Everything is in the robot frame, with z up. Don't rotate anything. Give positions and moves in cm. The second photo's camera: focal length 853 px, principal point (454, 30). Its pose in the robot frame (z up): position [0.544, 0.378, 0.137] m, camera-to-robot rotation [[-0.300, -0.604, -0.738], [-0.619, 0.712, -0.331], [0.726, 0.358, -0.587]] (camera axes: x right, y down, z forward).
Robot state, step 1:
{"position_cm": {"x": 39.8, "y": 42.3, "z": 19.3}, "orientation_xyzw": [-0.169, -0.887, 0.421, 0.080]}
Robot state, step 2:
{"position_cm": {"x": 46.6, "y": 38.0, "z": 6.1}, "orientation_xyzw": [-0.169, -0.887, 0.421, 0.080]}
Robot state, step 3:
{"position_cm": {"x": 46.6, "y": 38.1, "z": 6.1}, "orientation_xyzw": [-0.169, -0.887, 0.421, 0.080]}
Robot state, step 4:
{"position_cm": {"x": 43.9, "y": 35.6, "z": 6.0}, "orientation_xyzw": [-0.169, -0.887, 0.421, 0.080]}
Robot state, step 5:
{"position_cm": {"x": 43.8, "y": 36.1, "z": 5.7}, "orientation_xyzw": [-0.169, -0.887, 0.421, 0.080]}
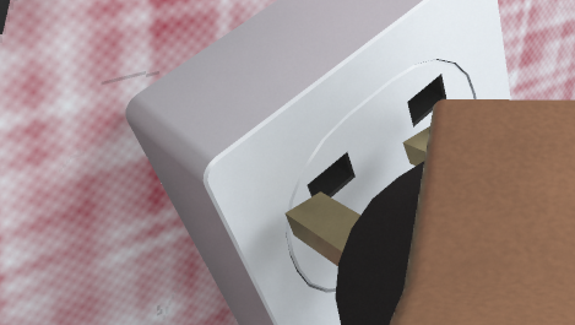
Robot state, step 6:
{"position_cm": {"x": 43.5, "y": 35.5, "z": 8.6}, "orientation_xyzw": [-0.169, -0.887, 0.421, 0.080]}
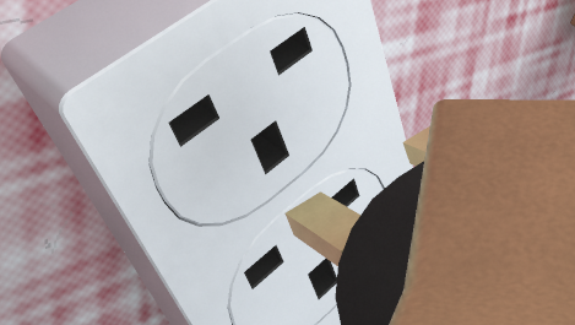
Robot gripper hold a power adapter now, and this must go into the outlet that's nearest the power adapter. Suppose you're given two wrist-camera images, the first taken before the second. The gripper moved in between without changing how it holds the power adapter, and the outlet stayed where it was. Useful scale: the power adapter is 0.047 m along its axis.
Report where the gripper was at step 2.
{"x": 46.6, "y": 38.0, "z": 6.1}
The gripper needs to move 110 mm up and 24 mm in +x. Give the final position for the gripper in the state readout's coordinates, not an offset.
{"x": 45.9, "y": 35.5, "z": 19.6}
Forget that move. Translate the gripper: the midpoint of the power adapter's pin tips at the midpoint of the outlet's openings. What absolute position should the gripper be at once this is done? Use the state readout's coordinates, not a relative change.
{"x": 43.4, "y": 35.3, "z": 4.9}
